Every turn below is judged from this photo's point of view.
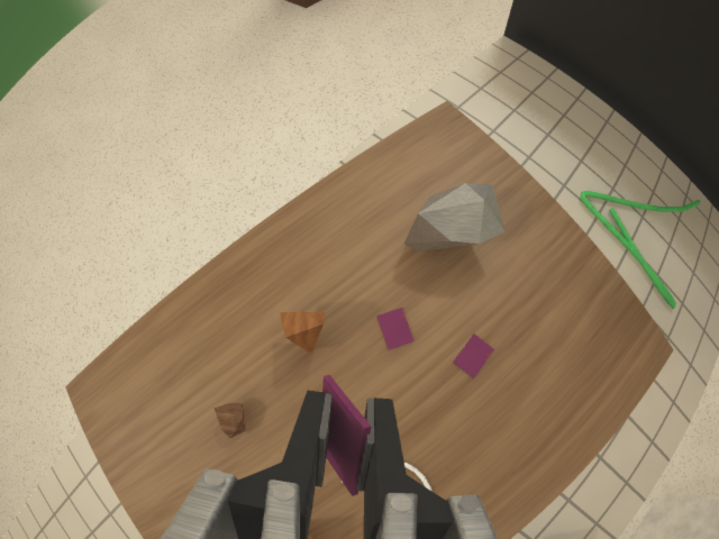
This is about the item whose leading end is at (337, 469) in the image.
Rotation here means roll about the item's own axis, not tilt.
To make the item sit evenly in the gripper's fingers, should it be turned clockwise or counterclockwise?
clockwise
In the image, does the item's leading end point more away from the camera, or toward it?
away
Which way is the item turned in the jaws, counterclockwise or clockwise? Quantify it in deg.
counterclockwise, 32 degrees
